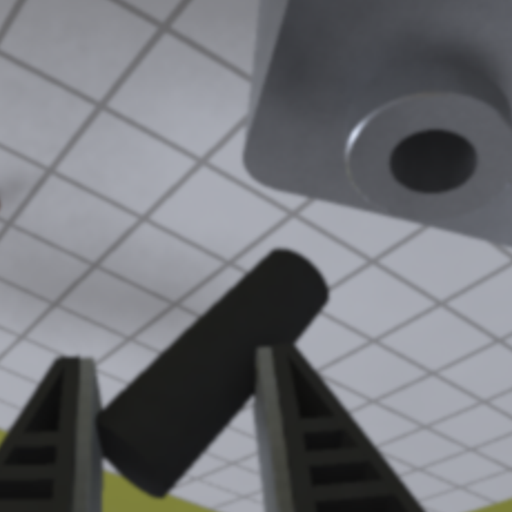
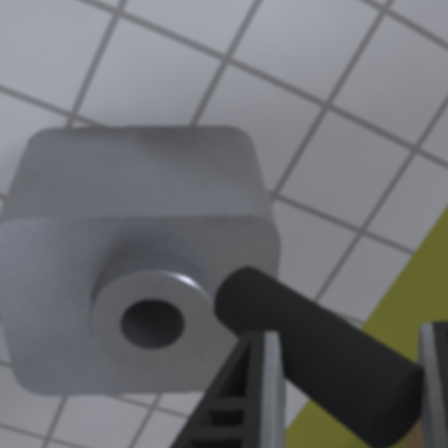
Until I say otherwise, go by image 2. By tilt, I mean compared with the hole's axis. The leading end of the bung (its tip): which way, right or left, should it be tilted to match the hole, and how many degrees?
Right, 32°
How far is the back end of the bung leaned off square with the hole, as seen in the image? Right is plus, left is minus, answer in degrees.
32°
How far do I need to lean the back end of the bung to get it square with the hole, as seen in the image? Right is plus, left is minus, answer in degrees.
-32°
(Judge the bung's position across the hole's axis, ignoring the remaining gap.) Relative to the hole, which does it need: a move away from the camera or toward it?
away
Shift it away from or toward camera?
Away
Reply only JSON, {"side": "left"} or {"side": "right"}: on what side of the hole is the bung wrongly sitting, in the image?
{"side": "right"}
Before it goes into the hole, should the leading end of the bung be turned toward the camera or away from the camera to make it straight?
toward
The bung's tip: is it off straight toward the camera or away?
Away, by 2°.
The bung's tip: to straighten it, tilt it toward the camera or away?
Toward, by 2°.
